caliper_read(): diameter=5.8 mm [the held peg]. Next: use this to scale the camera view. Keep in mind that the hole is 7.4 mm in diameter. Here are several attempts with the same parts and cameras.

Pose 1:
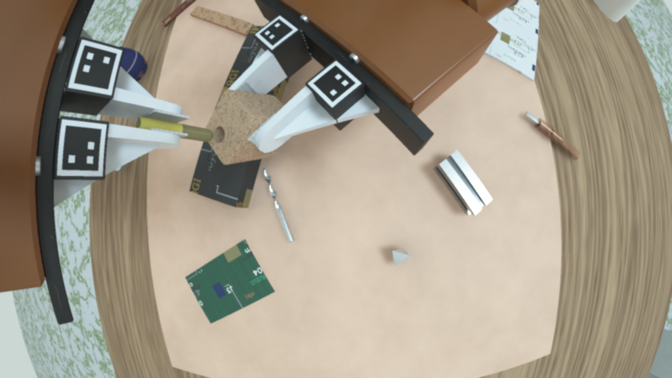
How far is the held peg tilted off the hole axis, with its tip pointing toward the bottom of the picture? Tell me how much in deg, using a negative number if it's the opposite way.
11

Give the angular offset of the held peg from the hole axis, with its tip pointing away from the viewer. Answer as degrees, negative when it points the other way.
-1

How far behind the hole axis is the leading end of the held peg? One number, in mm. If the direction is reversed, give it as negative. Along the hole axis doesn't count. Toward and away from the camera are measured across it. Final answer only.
4.8

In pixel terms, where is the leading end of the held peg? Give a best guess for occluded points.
(211, 136)

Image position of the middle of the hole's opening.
(219, 134)

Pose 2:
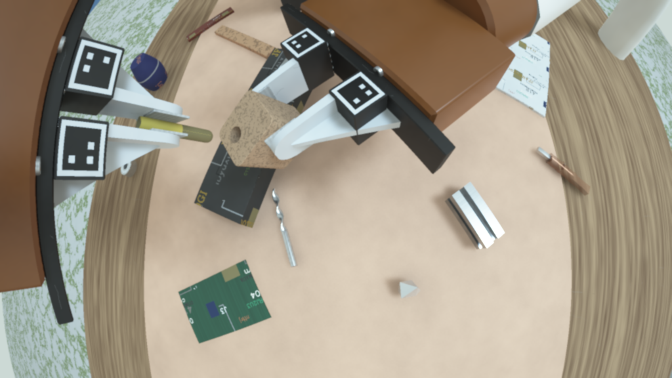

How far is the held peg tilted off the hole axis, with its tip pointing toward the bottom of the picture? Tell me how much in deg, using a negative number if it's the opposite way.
2

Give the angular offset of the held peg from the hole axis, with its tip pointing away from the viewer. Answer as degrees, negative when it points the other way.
1

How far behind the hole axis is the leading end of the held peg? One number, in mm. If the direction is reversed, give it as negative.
12.2

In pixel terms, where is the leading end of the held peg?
(211, 137)

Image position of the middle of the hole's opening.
(235, 134)

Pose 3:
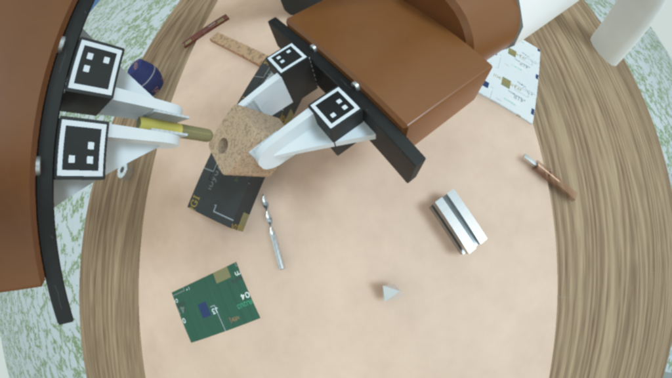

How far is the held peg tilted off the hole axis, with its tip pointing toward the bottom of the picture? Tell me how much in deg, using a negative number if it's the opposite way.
0

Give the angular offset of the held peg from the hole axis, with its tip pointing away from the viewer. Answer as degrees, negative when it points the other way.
0

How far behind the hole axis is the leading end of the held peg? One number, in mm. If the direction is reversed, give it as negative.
1.7

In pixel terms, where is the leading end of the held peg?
(211, 136)

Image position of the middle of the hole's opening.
(222, 145)

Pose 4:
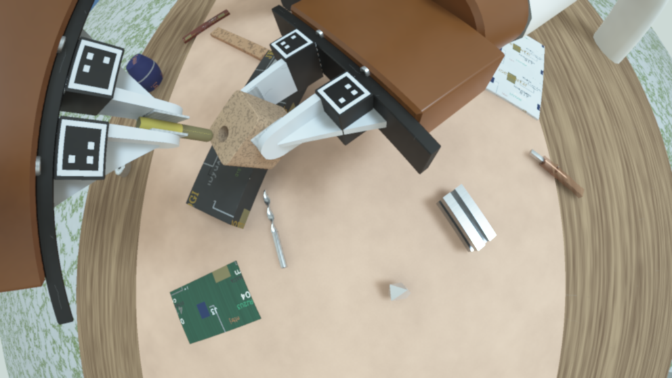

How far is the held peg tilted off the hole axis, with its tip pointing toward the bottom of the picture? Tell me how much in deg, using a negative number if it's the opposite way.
0

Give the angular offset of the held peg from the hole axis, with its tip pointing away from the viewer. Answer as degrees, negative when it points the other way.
0

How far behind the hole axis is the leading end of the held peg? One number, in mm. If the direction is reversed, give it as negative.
7.2

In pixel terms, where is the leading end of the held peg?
(211, 136)

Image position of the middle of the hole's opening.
(223, 134)

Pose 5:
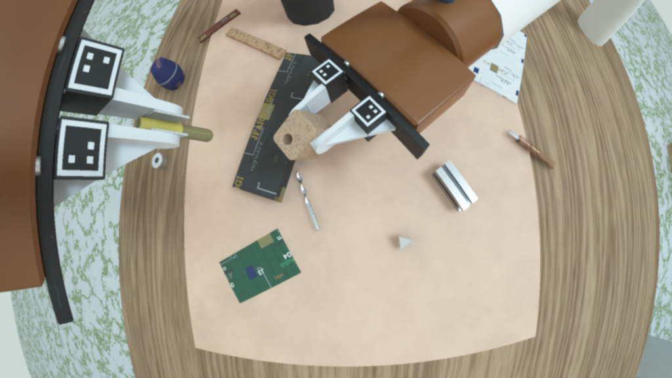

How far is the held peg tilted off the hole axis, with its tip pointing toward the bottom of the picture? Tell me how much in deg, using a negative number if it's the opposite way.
7

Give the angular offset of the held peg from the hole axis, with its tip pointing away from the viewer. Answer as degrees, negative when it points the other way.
-1

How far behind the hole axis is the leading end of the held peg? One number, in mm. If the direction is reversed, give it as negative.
-2.2

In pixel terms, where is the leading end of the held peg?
(211, 136)

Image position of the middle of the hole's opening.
(287, 139)

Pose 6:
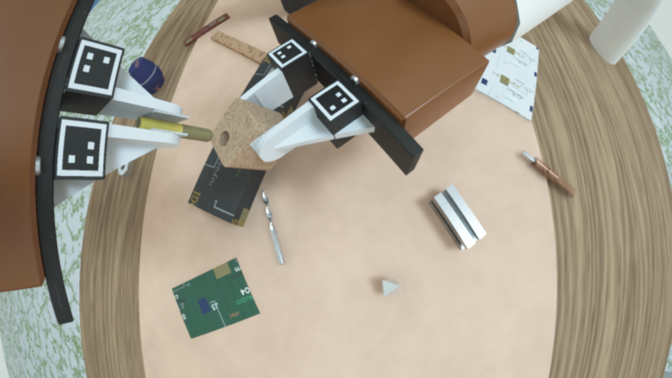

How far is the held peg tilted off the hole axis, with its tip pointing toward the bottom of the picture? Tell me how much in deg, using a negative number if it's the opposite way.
0

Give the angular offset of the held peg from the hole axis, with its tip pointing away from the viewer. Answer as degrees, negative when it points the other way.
0

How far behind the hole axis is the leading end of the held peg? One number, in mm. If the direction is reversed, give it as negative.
0.0

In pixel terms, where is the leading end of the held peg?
(211, 136)

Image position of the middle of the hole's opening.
(224, 138)

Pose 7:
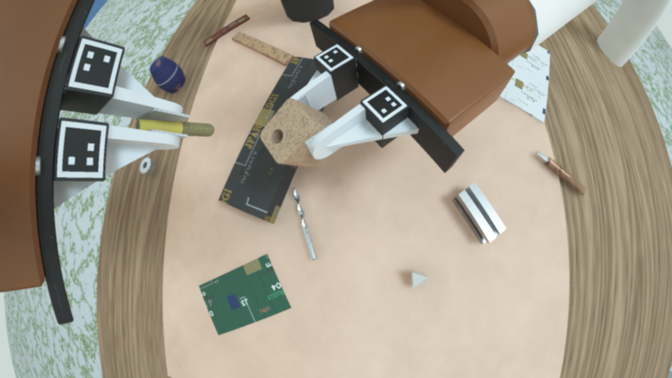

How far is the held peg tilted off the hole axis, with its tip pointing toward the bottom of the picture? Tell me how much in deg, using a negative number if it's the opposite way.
-5

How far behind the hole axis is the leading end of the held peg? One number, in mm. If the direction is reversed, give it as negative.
14.7

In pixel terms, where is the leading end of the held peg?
(213, 130)

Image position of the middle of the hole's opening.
(277, 136)

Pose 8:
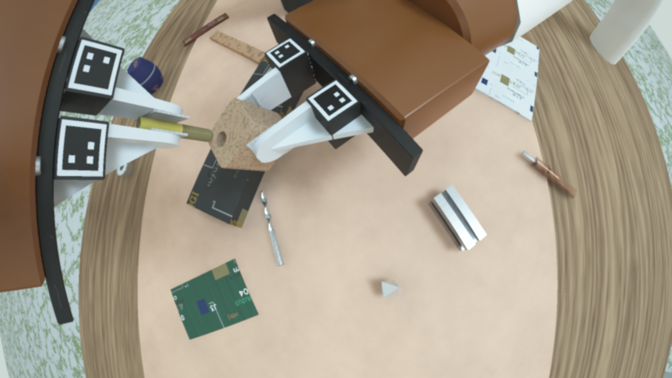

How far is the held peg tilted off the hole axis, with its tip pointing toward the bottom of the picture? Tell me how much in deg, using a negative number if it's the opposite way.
0

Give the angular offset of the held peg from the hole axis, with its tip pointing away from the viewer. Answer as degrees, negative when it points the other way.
0

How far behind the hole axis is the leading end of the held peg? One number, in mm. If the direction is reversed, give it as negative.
0.0

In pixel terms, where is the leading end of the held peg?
(211, 136)

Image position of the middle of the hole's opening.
(221, 139)
